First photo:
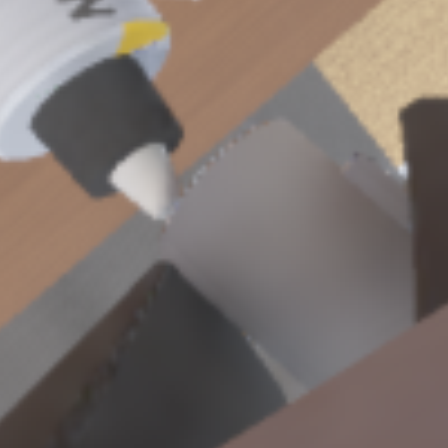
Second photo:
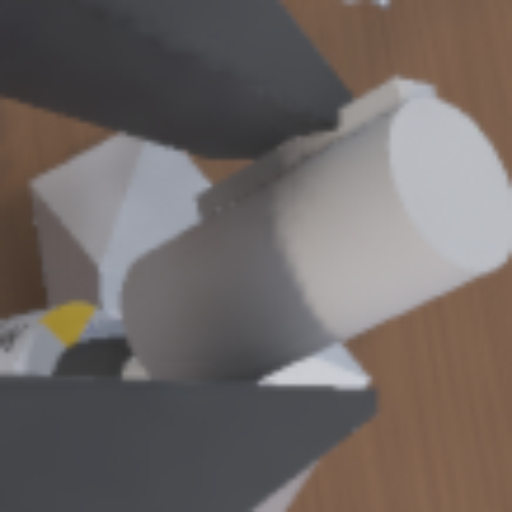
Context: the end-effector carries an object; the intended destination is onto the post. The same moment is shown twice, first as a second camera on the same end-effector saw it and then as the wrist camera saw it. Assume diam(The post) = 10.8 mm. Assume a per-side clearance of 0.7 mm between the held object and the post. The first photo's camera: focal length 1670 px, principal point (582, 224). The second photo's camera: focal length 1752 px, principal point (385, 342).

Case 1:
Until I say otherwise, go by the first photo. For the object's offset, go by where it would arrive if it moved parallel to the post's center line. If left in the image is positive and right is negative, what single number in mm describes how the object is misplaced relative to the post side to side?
-4.5 mm
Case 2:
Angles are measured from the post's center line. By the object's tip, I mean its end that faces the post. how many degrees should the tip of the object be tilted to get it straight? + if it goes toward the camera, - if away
+3°
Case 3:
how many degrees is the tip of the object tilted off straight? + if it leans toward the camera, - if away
-3°
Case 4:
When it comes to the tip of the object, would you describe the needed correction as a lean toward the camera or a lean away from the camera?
Toward
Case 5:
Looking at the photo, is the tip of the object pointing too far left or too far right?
It's pointing too far left.
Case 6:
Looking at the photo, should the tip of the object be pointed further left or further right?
It should be pointed further right.
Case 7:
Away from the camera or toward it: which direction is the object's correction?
Away from the camera.
